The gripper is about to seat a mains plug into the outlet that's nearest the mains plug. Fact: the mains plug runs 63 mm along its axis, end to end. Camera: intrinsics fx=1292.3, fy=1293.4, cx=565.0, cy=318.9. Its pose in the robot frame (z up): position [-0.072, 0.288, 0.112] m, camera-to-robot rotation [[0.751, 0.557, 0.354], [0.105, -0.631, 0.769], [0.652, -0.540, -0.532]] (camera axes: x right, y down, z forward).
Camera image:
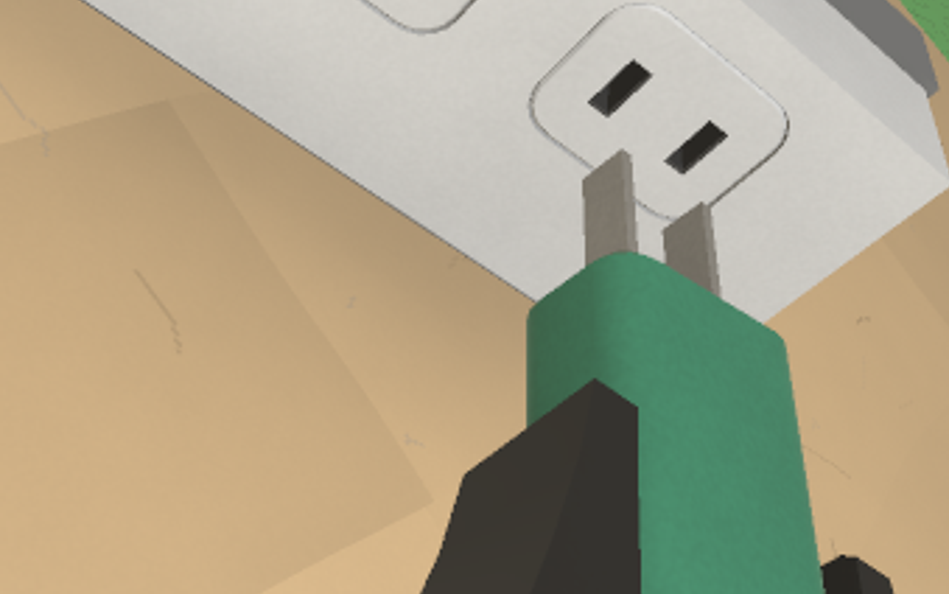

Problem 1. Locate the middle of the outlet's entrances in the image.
(658, 119)
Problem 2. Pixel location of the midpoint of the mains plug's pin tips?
(647, 191)
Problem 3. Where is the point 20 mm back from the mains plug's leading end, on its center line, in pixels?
(658, 331)
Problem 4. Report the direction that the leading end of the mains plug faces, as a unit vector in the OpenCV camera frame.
[-0.02, -0.79, 0.62]
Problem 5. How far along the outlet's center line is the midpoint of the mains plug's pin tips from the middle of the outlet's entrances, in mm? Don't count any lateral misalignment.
15 mm
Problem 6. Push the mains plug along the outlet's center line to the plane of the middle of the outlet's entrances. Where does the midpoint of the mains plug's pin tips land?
(646, 118)
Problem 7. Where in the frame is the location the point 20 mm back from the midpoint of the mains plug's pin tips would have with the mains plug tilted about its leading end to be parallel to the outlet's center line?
(647, 309)
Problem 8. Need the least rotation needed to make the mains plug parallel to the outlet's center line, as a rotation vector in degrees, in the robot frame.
[-5, 0, -9]
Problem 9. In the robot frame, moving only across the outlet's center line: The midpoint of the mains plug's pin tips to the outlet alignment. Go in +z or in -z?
+z
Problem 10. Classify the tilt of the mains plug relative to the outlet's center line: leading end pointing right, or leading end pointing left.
left
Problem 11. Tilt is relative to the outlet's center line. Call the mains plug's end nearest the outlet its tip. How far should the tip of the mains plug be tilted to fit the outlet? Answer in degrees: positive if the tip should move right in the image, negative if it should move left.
+3°
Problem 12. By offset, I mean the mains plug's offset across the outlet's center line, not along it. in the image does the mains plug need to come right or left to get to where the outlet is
right
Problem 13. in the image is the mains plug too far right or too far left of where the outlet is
too far left
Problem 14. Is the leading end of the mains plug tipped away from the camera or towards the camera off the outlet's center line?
towards
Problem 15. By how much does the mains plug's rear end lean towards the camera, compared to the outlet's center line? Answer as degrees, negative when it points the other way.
-10
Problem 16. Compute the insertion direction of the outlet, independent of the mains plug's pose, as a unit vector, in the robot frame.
[-0.08, 1.00, 0.00]
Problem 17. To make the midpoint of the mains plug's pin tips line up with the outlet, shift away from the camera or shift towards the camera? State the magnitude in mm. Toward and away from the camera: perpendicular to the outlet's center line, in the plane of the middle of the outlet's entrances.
0 mm
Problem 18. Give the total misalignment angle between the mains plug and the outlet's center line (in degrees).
10
